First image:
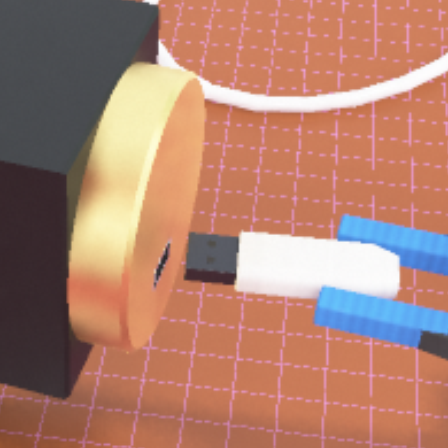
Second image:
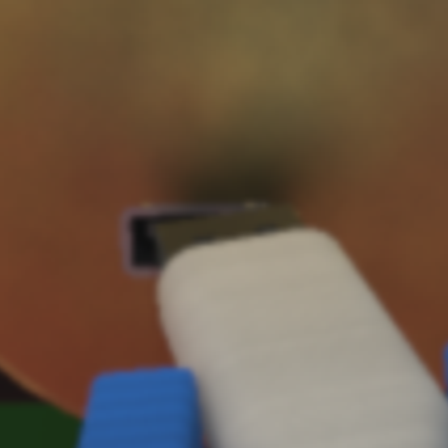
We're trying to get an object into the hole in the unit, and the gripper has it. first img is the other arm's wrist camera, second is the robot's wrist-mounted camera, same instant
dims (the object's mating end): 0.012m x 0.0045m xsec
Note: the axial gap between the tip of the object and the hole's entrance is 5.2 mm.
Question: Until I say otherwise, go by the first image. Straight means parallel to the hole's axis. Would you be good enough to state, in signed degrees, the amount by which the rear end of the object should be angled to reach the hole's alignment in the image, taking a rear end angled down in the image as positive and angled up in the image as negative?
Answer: +6.8°

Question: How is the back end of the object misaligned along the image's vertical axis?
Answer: Tilted up

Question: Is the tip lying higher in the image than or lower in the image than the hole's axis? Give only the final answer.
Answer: Higher

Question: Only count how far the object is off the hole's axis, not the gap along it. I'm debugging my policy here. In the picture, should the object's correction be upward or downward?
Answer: Downward

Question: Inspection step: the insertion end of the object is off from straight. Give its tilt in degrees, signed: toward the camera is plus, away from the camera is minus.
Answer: 8.9°

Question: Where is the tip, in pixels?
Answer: (186, 255)

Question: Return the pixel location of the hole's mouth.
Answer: (161, 264)

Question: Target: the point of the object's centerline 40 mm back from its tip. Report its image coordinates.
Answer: (357, 273)

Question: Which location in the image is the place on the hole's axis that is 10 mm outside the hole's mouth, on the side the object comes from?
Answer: (202, 273)

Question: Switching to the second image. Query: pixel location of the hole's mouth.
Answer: (200, 240)

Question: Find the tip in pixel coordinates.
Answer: (225, 237)

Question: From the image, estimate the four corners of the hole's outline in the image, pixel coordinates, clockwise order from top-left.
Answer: (129, 214), (269, 212), (270, 265), (131, 268)

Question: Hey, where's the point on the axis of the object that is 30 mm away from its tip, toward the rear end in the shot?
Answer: (302, 381)

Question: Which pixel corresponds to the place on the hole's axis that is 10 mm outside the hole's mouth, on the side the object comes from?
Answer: (196, 279)

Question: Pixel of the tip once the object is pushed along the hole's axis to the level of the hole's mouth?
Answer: (226, 217)

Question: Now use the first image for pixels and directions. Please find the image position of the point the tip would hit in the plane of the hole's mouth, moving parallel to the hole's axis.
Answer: (165, 251)

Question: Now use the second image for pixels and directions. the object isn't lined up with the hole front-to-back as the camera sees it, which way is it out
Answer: forward, toward the camera

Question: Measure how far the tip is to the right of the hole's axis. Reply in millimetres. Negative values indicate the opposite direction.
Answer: 2.2

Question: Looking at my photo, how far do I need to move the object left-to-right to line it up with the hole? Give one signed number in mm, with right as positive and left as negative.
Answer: -2.2 mm
